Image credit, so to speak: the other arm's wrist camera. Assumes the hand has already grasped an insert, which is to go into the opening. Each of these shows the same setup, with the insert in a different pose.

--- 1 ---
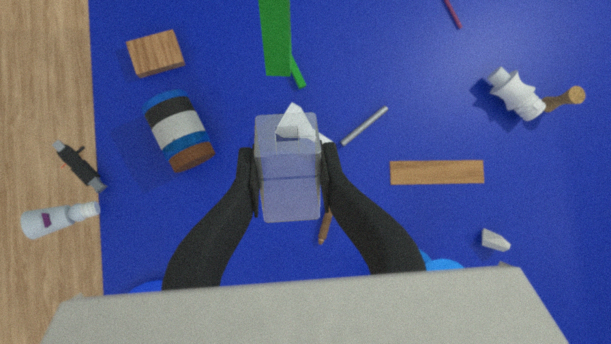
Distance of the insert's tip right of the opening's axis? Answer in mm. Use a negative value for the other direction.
-1
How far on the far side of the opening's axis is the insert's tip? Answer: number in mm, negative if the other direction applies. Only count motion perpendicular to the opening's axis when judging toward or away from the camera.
+5
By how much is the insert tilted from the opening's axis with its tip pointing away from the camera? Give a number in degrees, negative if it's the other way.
+9
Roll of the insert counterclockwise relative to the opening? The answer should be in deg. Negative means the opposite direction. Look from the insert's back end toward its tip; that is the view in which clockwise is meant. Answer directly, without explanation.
-7
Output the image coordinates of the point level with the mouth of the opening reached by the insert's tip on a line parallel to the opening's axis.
(283, 124)
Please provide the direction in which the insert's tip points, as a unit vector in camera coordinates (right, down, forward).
[0.00, 0.58, 0.82]

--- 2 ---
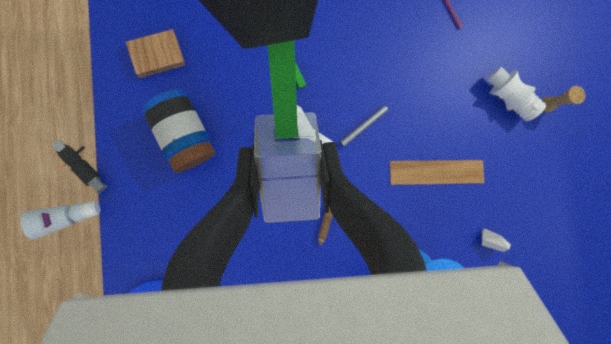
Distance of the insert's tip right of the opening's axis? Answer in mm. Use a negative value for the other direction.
0
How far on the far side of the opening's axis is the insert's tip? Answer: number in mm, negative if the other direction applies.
0
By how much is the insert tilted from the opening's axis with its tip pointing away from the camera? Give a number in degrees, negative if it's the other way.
0
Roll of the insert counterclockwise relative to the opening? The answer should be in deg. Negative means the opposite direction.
0
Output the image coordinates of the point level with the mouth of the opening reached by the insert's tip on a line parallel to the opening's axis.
(286, 132)
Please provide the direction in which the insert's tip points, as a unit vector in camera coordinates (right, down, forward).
[0.01, 0.69, 0.72]

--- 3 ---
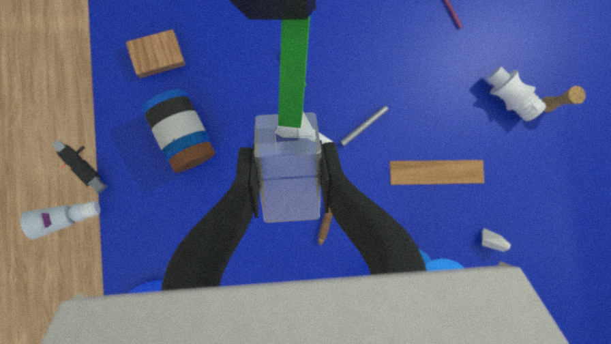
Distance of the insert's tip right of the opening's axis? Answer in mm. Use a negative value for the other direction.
+2
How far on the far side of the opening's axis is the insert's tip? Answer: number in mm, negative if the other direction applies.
-1
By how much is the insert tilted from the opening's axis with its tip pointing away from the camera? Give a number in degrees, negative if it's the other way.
-9
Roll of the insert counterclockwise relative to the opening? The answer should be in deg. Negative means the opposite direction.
-9
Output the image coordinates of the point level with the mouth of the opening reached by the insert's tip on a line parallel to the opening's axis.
(291, 134)
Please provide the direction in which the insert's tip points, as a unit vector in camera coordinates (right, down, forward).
[-0.07, 0.80, 0.59]

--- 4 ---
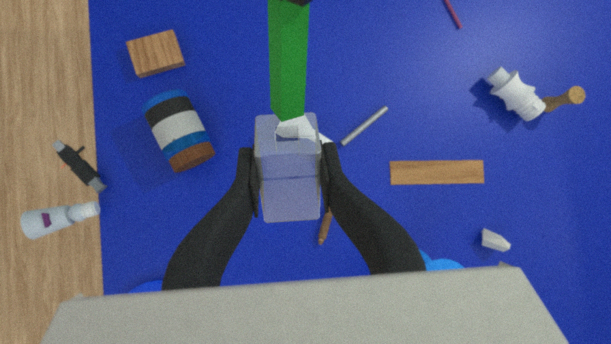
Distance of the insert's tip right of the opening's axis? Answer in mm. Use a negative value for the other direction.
+1
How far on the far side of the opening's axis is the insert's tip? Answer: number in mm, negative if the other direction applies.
-10
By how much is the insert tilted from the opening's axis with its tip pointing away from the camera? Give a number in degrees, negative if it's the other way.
0
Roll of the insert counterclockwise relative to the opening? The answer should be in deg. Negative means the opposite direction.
+24
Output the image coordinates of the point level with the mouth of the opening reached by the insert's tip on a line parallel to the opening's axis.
(289, 151)
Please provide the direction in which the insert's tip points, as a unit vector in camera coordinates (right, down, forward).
[-0.04, 0.70, 0.71]

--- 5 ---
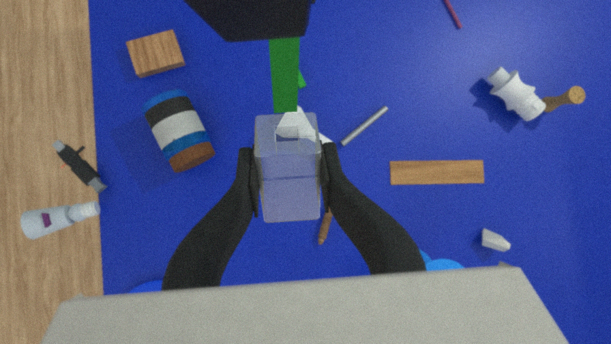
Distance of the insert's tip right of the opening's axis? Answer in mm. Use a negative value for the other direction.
0
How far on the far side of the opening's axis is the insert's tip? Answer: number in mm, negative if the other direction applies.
0
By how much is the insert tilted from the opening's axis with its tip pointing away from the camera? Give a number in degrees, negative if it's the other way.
+22
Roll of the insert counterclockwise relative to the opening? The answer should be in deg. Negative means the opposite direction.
+1
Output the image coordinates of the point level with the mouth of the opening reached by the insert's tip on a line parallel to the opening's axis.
(286, 132)
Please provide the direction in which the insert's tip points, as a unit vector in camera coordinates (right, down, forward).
[-0.04, 0.37, 0.93]

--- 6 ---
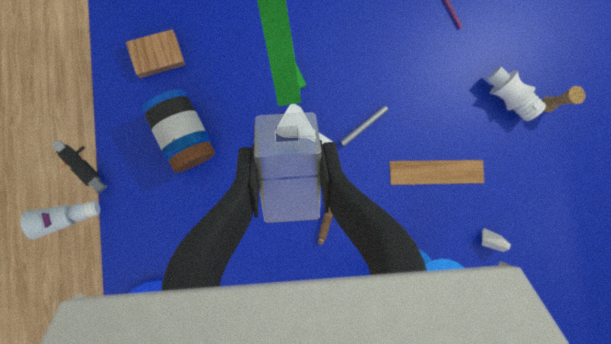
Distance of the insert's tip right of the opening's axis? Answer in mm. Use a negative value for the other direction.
+2
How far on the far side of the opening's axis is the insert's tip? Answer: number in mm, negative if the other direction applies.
+2
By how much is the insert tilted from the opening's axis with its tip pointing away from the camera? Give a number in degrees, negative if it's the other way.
-6
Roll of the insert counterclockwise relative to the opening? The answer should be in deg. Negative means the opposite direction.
0
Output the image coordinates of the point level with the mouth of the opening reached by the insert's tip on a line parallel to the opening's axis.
(290, 128)
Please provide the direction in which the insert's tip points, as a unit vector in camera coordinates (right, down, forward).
[0.13, 0.75, 0.64]

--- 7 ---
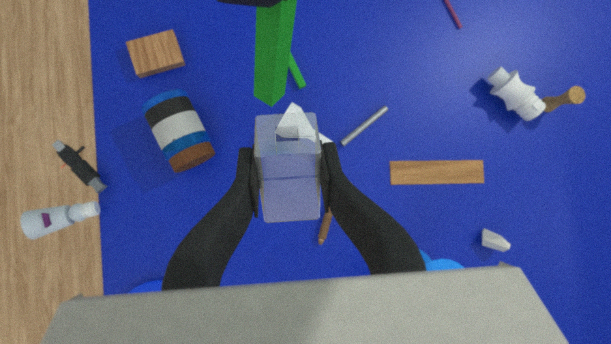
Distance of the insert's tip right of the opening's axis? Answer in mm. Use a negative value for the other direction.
-5
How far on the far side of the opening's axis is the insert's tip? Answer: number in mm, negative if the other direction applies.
+6
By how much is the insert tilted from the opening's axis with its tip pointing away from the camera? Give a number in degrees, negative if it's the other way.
+13
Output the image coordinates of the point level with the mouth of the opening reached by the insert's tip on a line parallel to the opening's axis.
(271, 122)
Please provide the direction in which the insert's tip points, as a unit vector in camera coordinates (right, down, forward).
[-0.14, 0.52, 0.84]

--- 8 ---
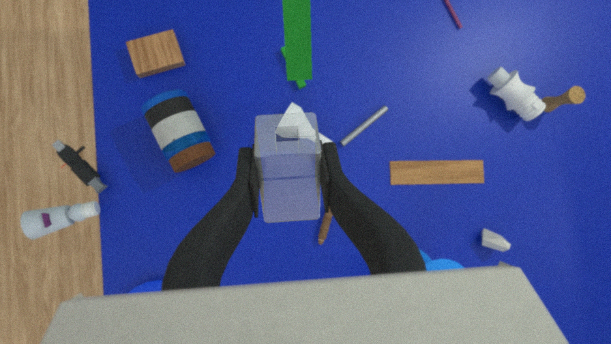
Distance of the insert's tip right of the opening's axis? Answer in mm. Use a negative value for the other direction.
+5
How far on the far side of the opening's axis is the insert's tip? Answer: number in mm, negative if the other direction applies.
0
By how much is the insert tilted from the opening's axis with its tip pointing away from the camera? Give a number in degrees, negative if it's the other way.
-13
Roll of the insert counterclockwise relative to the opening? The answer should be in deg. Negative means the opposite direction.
0
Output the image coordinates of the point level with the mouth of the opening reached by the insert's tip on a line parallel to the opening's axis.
(300, 131)
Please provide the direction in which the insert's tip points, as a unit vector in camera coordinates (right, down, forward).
[0.03, 0.84, 0.54]
